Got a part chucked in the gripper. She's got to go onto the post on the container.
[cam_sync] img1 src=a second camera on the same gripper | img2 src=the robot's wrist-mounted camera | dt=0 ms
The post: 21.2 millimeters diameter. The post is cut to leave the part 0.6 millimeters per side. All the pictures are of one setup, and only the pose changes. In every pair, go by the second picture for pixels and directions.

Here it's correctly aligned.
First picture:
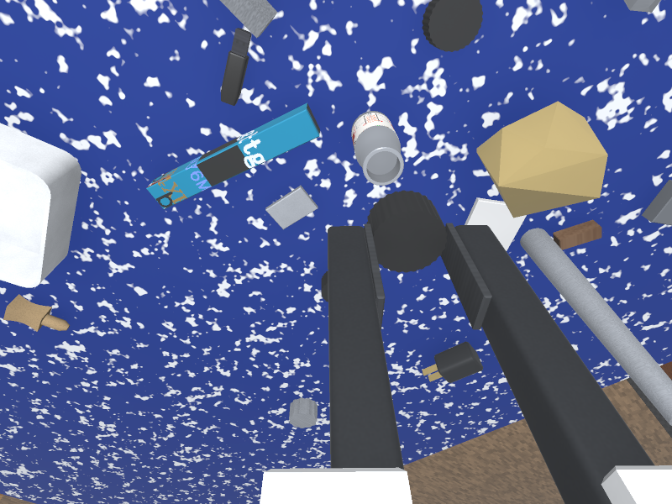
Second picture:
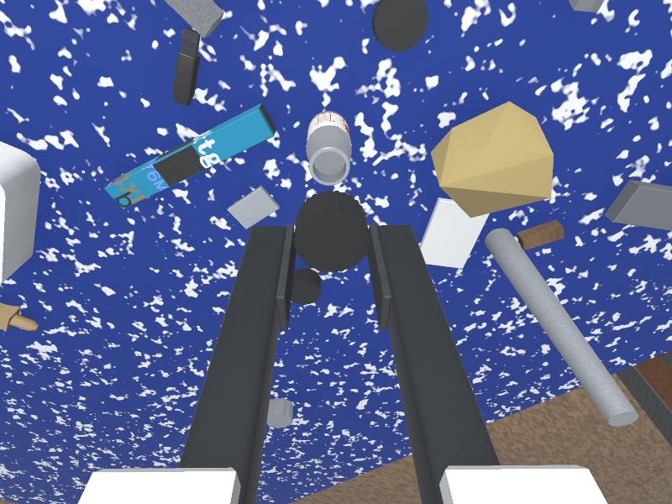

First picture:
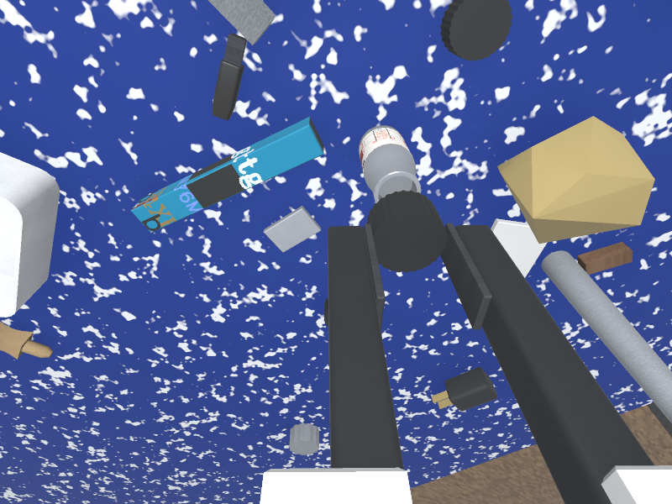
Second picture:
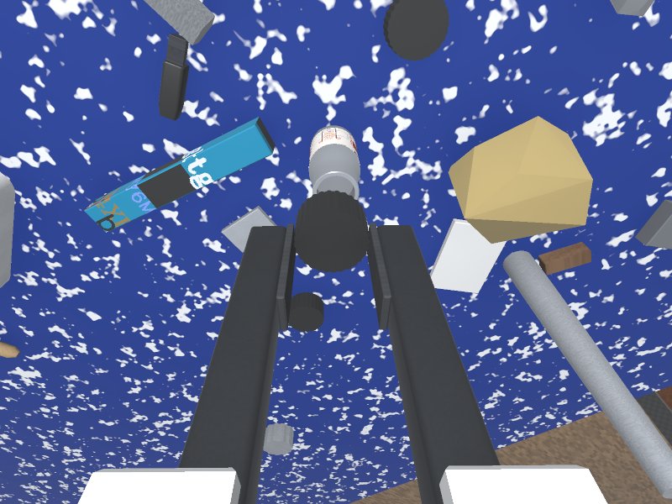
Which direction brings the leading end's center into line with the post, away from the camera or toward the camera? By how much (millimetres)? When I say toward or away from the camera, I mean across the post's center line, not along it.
0 mm

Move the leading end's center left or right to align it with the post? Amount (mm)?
2 mm right
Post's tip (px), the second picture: (335, 193)
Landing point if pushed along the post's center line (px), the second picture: (330, 193)

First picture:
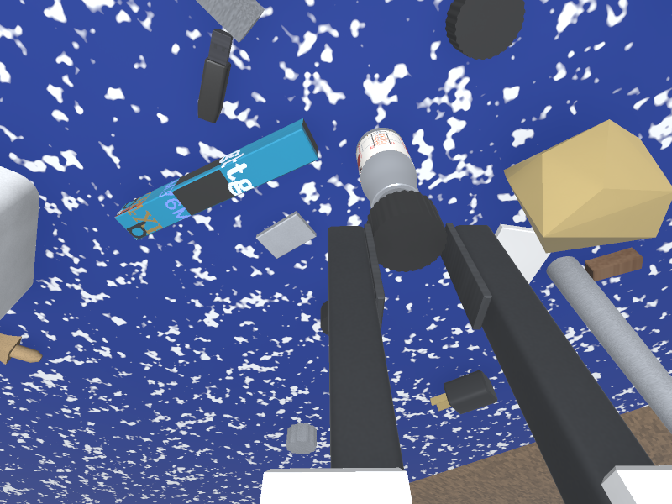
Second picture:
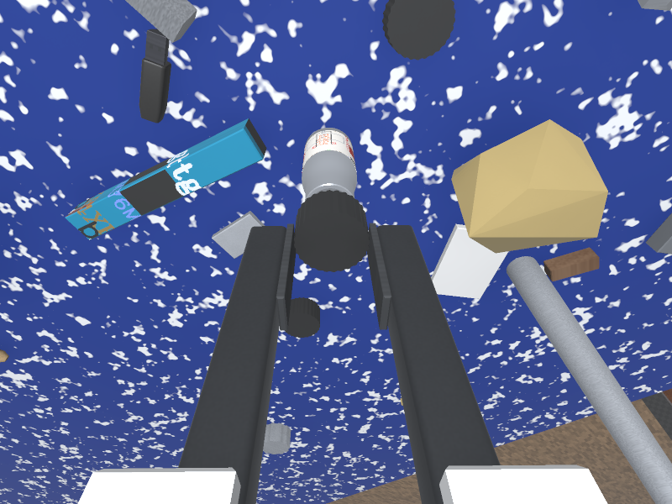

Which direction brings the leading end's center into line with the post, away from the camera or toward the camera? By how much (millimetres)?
0 mm

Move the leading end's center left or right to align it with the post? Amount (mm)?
0 mm
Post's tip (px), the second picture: (330, 206)
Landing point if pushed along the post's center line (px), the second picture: (330, 207)

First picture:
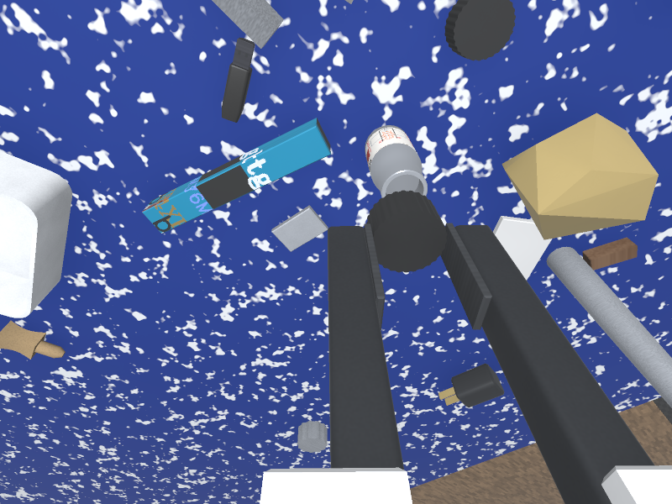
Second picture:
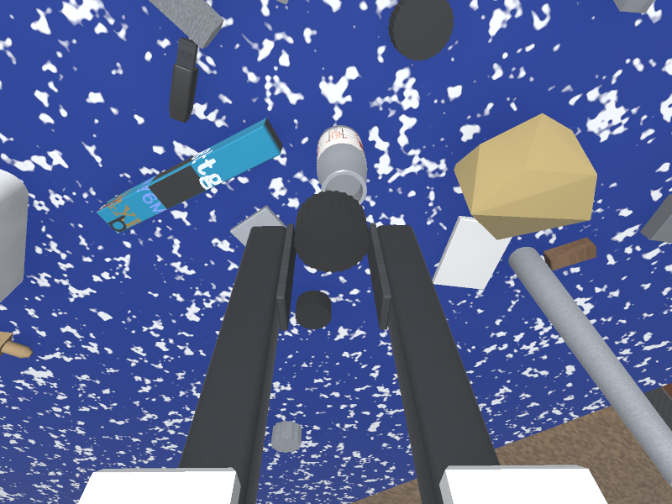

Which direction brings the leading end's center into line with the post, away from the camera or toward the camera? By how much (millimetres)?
2 mm away

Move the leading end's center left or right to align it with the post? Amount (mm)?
6 mm right
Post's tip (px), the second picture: (344, 191)
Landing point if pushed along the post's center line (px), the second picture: (330, 189)

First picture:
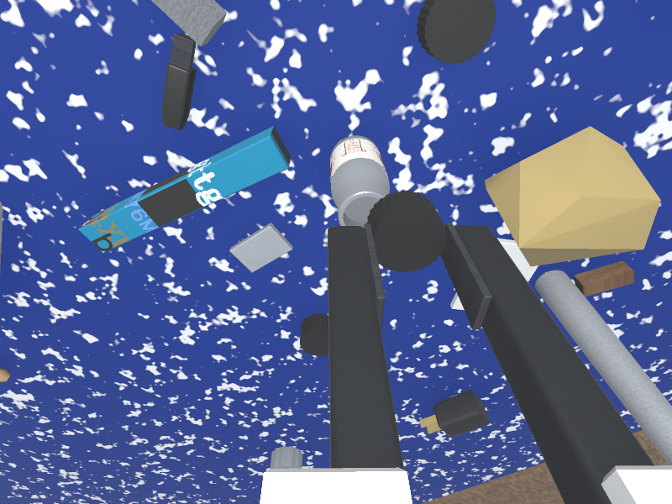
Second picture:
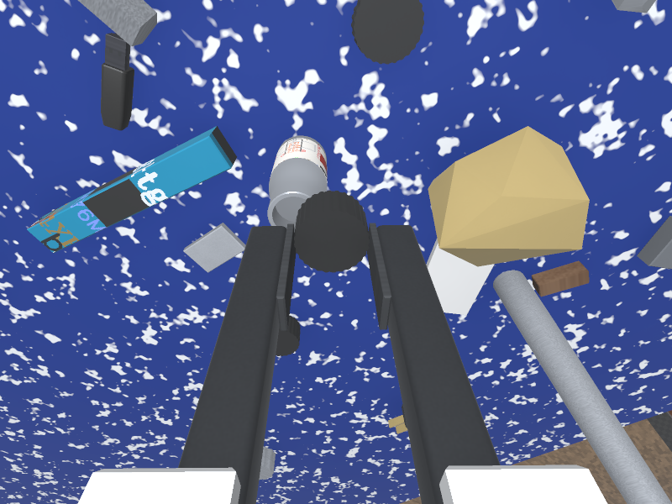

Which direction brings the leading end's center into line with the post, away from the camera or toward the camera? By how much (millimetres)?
1 mm toward

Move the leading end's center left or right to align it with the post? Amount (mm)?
15 mm left
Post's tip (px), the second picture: (294, 216)
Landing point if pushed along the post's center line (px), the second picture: (331, 221)
